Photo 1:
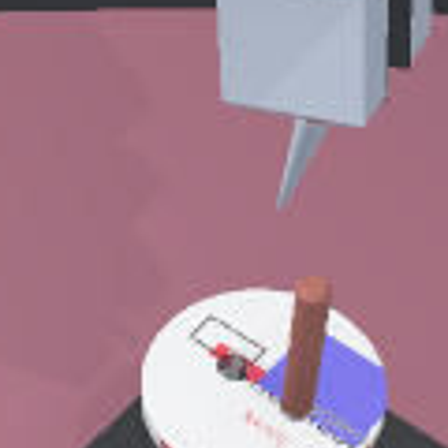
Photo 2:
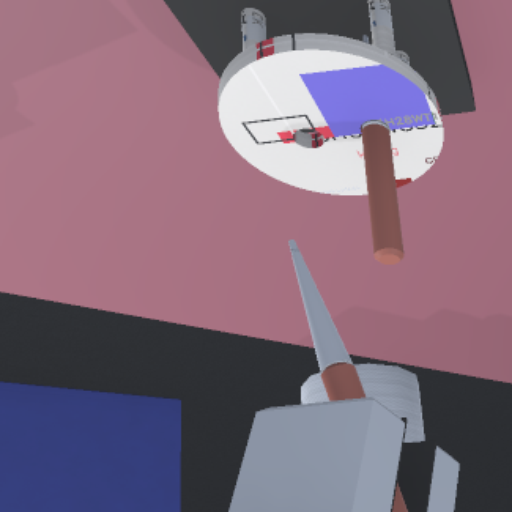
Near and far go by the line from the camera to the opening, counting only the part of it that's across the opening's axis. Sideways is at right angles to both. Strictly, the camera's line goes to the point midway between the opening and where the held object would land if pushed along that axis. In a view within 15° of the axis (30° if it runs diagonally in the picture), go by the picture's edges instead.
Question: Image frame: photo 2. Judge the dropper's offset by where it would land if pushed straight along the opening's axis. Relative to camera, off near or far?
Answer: Near
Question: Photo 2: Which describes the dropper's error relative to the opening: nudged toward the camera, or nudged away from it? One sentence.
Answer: It's nudged toward the camera.
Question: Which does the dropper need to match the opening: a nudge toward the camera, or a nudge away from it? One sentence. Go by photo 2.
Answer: It needs a nudge away from the camera.
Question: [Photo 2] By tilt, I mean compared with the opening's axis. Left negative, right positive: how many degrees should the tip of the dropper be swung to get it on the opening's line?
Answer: 13°
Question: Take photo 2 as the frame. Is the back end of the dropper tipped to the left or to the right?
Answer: right
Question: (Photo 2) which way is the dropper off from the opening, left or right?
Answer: left
